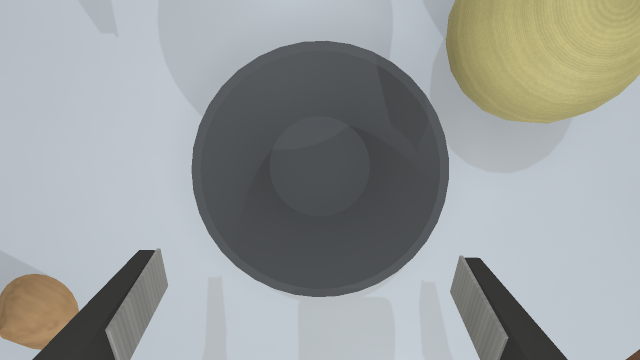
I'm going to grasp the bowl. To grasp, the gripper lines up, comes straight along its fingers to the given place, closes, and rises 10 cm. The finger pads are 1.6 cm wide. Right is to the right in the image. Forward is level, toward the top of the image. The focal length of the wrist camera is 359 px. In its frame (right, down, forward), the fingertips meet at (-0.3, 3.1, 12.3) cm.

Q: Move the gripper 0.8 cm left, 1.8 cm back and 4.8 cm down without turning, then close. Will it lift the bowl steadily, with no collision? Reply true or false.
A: false
